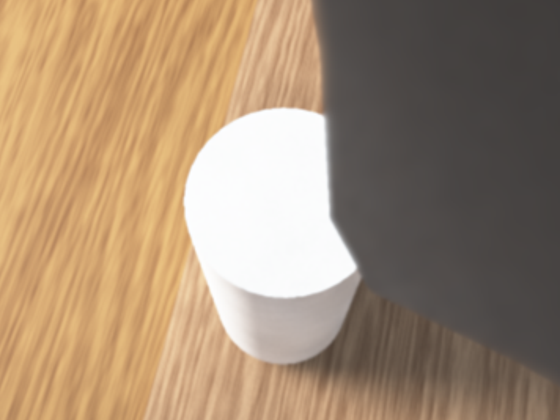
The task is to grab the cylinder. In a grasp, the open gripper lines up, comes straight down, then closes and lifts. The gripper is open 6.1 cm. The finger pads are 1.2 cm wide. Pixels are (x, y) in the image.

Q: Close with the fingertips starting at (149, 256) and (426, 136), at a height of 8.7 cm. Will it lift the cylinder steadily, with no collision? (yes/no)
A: yes
